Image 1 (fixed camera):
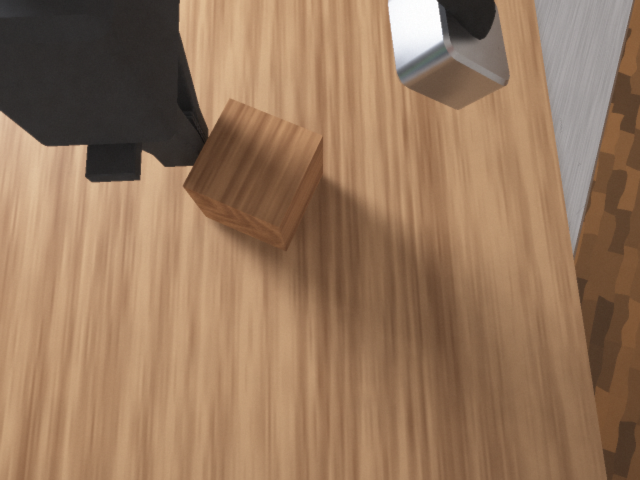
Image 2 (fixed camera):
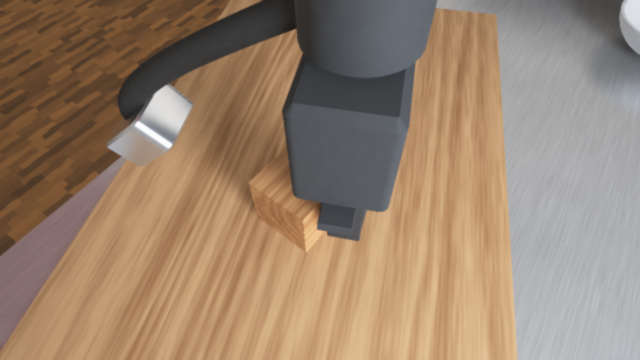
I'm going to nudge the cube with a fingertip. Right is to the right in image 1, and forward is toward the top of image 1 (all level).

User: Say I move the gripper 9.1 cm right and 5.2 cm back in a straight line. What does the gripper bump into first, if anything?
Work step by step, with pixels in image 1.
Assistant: Path of the gripper's tip: [186, 147] to [366, 245]
Height above the table: 2.6 cm to 2.6 cm
After 0.1 cm, a finger hits the cube at [200, 153].
Answer: The cube
